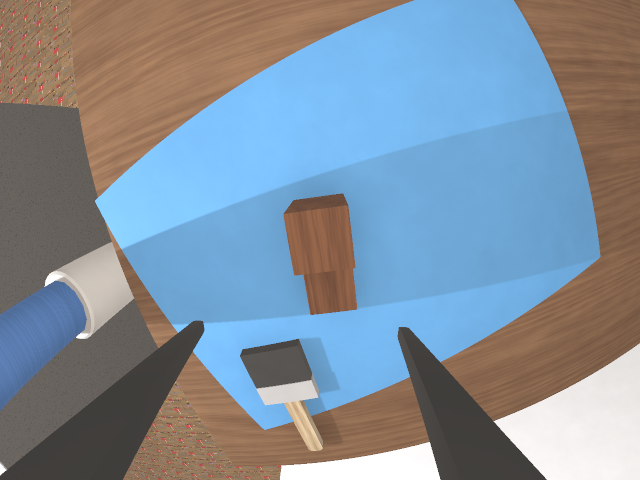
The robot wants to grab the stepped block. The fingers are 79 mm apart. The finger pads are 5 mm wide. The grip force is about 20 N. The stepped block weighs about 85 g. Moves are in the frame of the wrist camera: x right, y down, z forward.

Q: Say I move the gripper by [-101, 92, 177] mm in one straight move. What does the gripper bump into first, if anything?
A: The paintbrush

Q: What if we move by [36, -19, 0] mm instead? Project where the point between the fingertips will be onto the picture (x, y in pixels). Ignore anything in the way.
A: [389, 284]

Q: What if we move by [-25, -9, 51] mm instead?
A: [260, 288]

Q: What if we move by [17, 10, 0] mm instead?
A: [341, 355]

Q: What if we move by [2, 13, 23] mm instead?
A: [306, 343]

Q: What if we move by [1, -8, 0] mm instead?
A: [300, 310]

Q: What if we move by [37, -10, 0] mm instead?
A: [392, 306]

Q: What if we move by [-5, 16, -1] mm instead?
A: [285, 368]
